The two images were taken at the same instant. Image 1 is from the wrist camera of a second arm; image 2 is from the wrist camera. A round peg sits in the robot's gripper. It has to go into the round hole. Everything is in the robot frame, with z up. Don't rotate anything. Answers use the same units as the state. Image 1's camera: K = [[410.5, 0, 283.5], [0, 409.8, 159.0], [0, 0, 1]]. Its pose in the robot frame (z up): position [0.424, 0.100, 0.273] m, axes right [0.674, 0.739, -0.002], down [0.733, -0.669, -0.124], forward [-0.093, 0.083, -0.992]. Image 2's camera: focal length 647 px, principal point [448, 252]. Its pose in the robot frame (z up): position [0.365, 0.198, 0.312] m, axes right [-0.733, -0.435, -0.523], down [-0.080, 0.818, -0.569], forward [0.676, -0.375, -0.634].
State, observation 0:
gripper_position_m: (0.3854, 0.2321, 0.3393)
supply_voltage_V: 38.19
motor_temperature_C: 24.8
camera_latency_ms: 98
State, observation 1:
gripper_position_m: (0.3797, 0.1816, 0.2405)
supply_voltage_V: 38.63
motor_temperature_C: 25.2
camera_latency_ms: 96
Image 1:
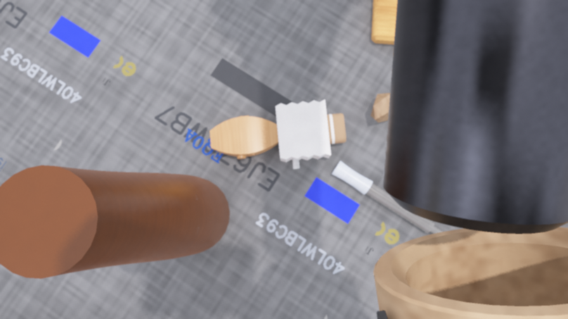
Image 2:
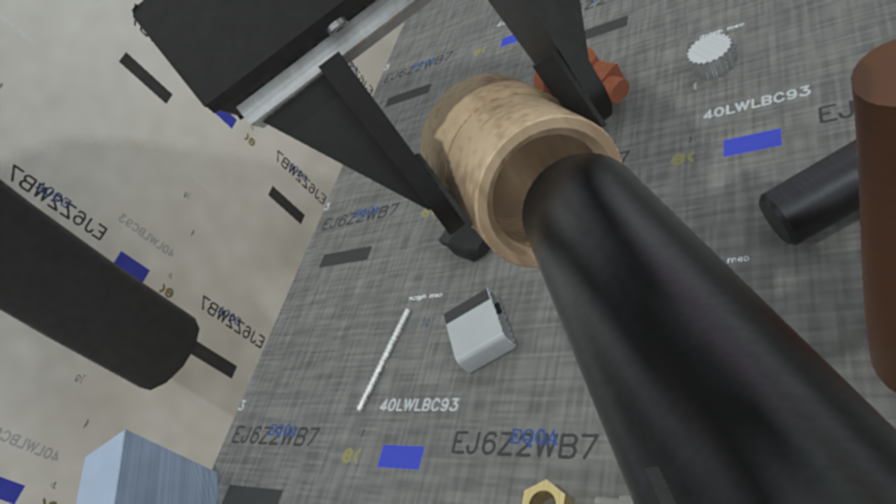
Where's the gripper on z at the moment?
0.2405 m
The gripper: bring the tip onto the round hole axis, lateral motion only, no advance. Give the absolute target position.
(0.3813, 0.1832, 0.2429)
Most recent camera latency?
96 ms
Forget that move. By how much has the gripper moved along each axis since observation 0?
(-0.0057, -0.0505, -0.0988)
